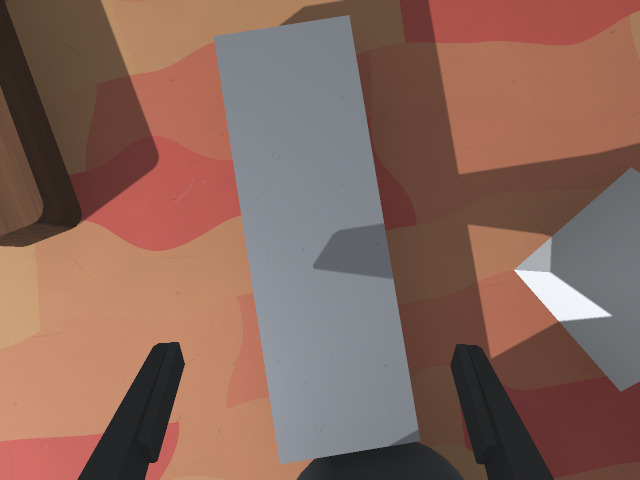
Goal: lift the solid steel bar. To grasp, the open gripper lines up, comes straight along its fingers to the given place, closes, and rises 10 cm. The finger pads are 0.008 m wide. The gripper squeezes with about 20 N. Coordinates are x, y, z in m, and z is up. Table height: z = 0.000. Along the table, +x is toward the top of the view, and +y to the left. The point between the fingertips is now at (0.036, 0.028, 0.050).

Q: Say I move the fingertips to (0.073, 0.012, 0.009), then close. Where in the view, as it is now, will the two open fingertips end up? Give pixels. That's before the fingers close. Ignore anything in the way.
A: (266, 215) and (460, 216)

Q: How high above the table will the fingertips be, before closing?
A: 0.009 m

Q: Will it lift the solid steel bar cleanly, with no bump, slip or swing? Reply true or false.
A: false

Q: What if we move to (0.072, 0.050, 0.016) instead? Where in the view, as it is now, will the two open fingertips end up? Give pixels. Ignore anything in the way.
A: (144, 216) and (349, 218)

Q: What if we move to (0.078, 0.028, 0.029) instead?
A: (205, 189) and (430, 190)
